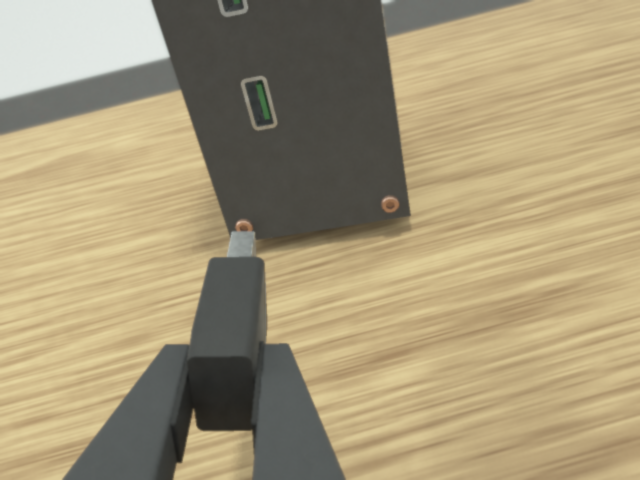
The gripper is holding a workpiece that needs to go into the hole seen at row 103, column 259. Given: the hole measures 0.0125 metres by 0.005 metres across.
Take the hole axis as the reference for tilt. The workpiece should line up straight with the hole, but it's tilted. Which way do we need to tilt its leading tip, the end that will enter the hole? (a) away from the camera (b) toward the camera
b
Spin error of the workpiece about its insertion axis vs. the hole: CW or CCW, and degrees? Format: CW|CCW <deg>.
CW 12.0
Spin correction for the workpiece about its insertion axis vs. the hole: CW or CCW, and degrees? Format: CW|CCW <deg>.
CCW 12.0
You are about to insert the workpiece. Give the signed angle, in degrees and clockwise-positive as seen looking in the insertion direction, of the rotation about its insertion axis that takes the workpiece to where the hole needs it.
-12.0°
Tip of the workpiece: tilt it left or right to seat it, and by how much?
Right by 2.8°
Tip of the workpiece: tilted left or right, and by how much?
Left by 2.8°
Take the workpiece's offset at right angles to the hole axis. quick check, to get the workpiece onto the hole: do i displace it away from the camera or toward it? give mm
toward the camera, 10.6 mm
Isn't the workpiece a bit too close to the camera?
No
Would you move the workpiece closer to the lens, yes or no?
Yes
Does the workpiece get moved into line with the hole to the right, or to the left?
left
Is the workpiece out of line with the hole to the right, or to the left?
right
